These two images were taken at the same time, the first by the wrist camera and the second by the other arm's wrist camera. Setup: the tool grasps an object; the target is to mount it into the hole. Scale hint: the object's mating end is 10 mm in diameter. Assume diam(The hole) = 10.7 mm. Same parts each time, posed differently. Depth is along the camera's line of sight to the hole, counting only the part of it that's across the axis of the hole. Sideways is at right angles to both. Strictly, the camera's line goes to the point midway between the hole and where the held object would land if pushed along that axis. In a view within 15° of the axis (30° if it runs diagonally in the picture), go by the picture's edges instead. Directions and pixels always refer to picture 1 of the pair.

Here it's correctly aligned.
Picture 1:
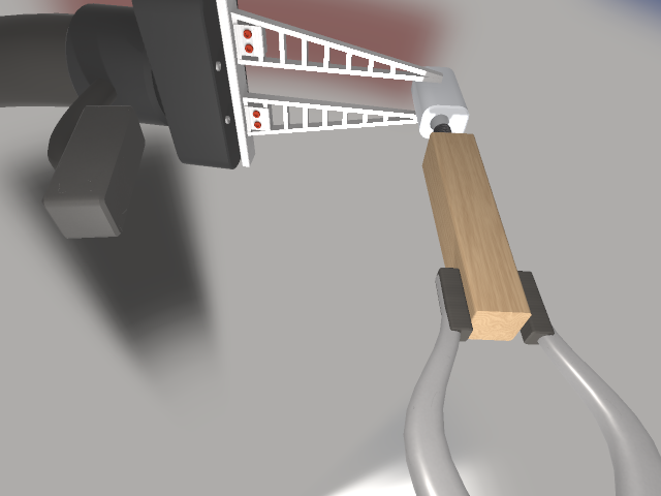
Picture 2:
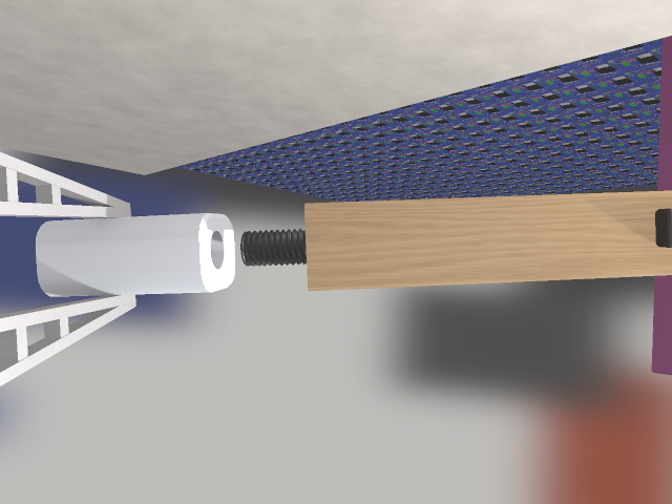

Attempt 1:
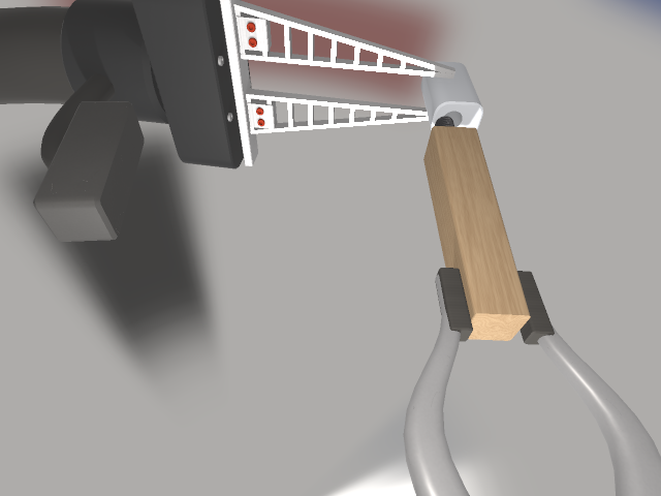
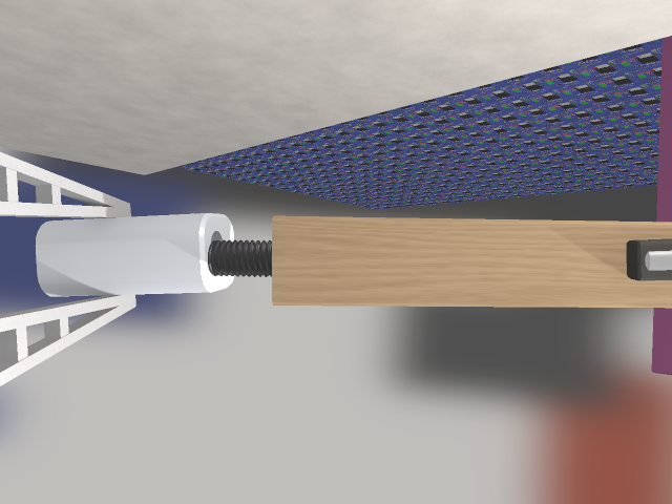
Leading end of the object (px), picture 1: (443, 123)

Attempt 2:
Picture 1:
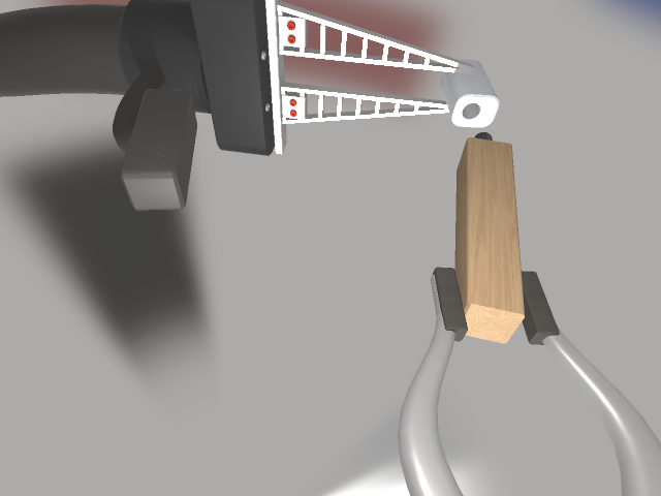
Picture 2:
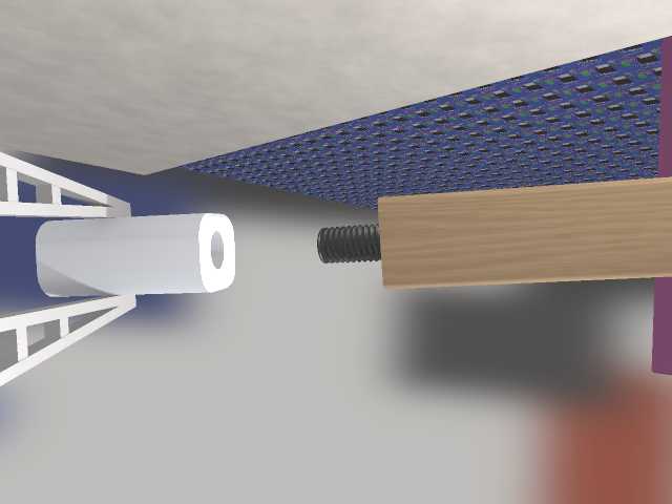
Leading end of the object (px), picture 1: (482, 139)
